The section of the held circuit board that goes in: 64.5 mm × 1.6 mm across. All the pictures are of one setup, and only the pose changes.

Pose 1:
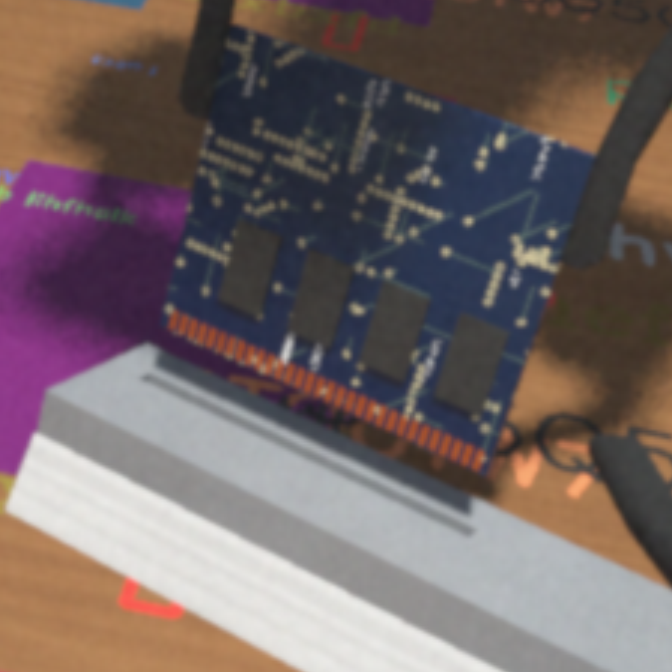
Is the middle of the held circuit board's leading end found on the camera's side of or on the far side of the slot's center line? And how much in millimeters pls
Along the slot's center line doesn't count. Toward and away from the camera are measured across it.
0.0 mm
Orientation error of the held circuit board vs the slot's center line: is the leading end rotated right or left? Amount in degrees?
0.0°
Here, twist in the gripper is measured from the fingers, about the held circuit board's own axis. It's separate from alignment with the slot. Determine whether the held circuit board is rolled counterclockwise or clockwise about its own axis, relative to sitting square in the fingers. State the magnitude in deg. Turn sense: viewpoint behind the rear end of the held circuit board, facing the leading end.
0.0°
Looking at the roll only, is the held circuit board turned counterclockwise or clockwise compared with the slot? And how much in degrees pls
0.0°
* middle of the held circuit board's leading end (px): (316, 396)
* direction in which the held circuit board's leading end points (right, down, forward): [-0.25, 0.90, 0.37]

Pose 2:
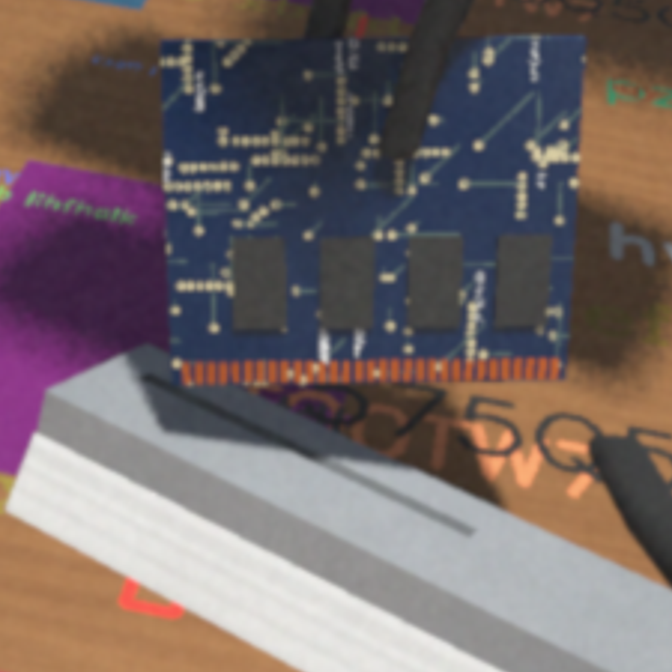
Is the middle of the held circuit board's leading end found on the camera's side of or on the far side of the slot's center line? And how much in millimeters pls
8.3 mm to the camera's side
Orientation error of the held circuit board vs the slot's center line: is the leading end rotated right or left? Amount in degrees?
14.9° right
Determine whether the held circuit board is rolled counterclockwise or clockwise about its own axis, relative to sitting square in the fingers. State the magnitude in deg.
28.9° counterclockwise
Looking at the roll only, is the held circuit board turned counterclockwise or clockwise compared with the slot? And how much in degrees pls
28.5° counterclockwise
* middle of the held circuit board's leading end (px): (368, 381)
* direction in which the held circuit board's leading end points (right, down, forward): [0.00, 0.95, 0.32]

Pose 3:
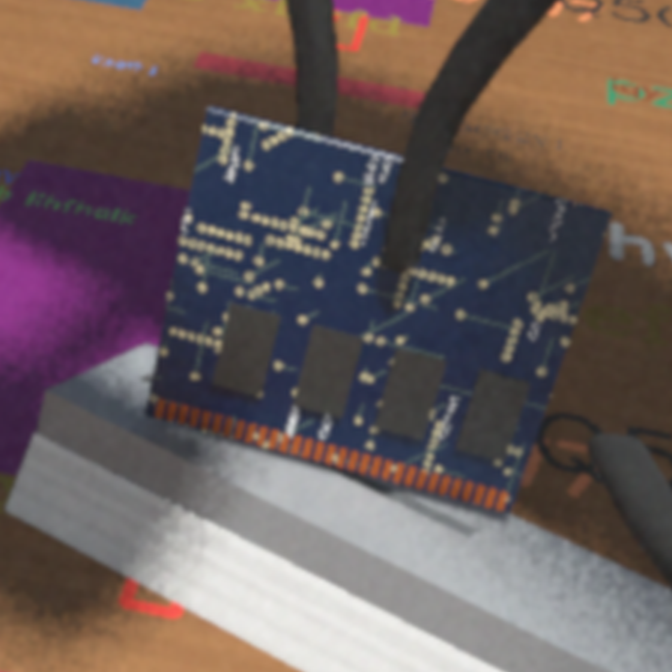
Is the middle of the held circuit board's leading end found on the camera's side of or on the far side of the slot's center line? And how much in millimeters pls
4.9 mm to the camera's side
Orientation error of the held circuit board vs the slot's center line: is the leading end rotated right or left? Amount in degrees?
1.2° right
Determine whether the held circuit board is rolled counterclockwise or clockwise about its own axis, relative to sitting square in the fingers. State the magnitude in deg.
26.3° counterclockwise
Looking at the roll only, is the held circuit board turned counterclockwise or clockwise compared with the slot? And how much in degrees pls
20.3° counterclockwise
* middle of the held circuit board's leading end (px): (326, 462)
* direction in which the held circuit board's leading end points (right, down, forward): [-0.22, 0.88, 0.41]

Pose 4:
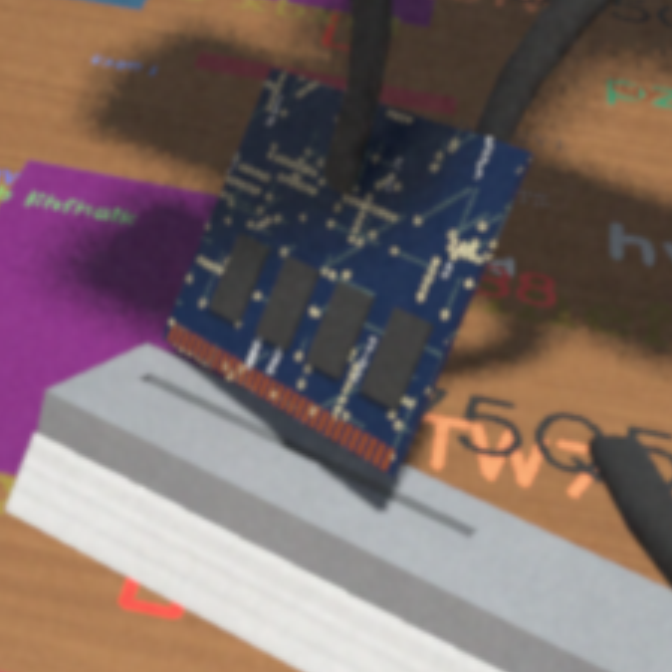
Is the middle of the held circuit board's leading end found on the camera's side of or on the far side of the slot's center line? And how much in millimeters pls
4.1 mm to the far side
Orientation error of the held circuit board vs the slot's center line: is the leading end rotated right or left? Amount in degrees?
6.7° left
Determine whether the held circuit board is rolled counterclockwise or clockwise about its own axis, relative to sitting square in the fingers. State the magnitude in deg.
24.4° clockwise
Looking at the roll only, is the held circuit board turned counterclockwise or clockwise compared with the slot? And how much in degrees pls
24.4° clockwise
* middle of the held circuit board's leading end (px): (268, 402)
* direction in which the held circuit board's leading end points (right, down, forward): [-0.38, 0.92, 0.09]

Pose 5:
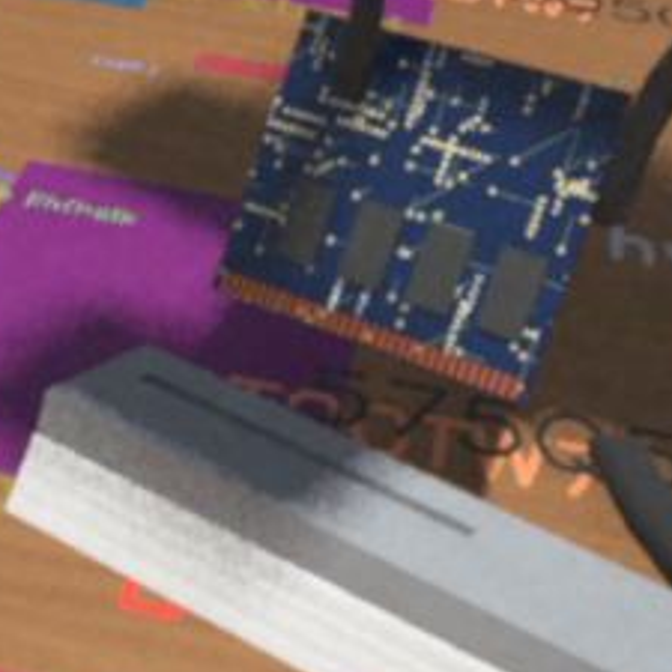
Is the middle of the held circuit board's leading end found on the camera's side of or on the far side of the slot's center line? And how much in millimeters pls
15.6 mm to the far side
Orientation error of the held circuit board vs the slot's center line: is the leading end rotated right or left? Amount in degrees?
3.0° left
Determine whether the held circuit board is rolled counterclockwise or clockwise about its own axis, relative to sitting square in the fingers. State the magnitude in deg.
2.8° clockwise
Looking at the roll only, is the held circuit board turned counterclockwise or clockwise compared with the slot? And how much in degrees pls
4.4° clockwise
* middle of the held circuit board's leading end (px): (359, 343)
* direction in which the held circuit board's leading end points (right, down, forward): [-0.33, 0.94, 0.05]

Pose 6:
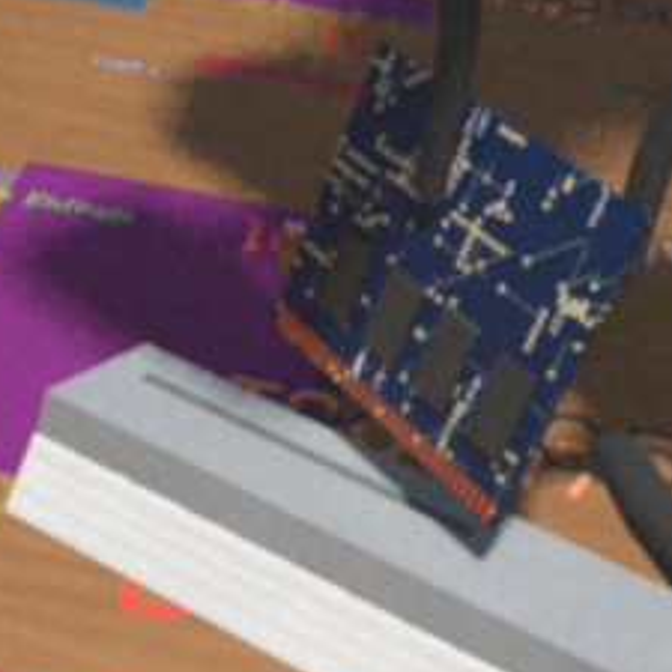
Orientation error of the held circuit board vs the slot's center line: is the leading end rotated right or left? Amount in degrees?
6.0° left
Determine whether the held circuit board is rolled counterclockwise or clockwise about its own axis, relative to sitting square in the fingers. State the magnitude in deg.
10.3° clockwise
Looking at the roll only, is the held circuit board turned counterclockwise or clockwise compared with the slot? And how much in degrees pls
26.5° clockwise
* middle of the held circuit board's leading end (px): (374, 415)
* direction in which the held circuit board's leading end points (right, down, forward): [-0.34, 0.86, 0.37]

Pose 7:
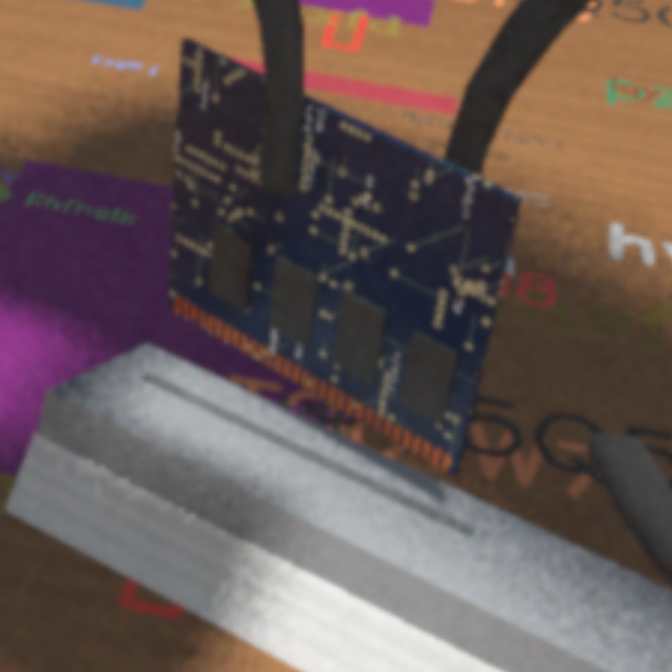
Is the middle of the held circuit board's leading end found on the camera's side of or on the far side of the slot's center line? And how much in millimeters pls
7.8 mm to the far side
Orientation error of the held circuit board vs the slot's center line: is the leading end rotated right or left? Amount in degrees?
6.3° right
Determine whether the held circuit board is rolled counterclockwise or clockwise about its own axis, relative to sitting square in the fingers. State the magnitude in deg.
12.9° clockwise
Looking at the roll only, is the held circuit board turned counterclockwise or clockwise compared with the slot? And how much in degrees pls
7.8° clockwise
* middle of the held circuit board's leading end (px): (305, 385)
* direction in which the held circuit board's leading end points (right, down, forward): [-0.09, 0.78, 0.62]

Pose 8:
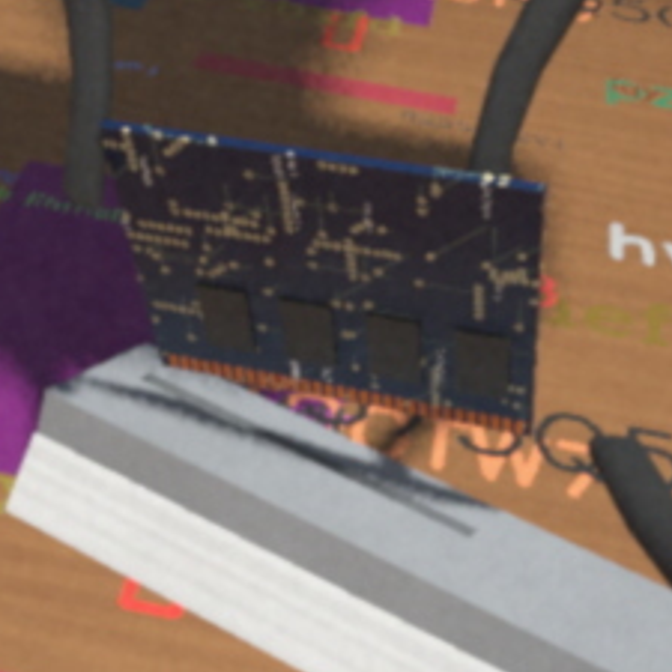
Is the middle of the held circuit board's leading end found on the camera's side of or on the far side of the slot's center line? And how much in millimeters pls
4.5 mm to the camera's side
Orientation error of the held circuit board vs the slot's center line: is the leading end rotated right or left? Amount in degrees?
14.1° right
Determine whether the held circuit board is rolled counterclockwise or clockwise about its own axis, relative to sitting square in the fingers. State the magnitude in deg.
7.1° clockwise
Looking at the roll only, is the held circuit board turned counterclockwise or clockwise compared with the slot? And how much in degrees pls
12.3° counterclockwise
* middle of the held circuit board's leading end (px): (341, 397)
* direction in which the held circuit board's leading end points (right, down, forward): [0.10, 0.65, 0.75]
